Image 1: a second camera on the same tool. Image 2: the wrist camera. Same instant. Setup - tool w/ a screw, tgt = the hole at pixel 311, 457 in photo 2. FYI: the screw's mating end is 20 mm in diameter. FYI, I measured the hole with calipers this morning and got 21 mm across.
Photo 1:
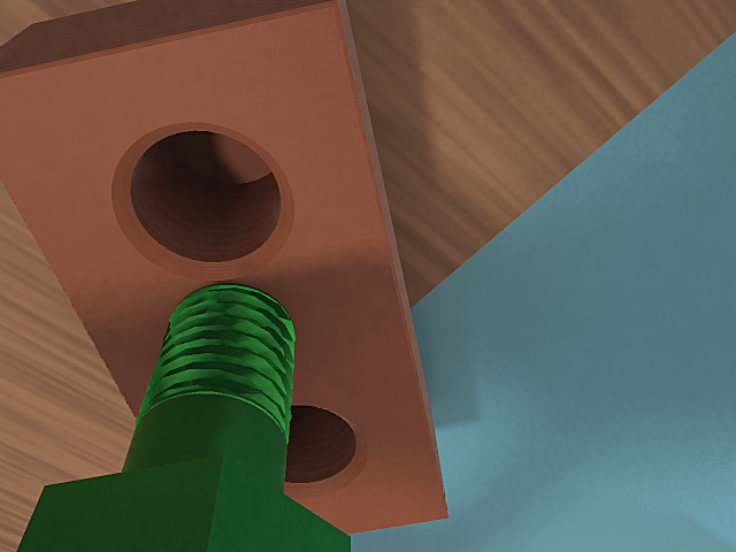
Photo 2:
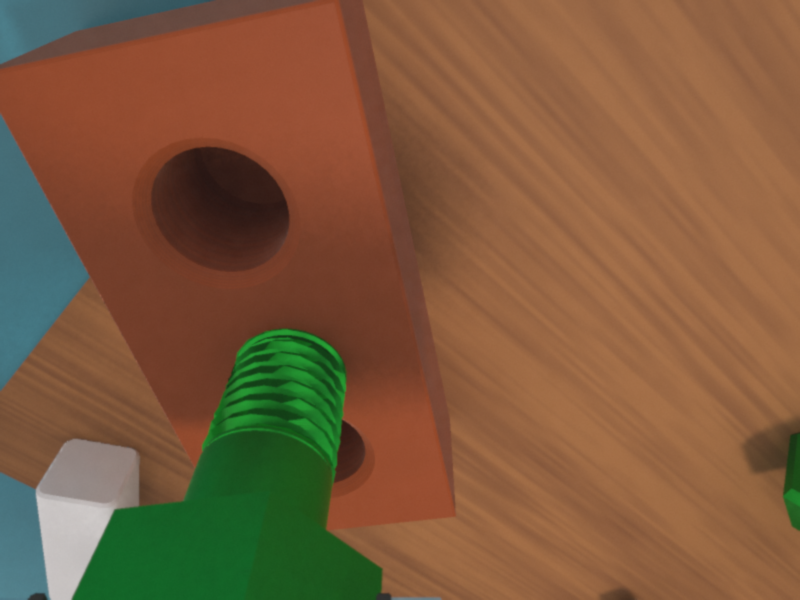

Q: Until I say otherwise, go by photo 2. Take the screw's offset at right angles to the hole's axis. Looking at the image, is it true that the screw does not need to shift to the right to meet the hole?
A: No
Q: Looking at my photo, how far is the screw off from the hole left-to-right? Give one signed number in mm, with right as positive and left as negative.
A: -7 mm
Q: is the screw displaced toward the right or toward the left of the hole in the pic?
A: toward the left
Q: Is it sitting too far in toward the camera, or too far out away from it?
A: Too far in toward the camera
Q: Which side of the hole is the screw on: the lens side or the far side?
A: the lens side
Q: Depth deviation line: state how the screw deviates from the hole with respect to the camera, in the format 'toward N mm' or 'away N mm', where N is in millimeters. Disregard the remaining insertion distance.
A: toward 21 mm
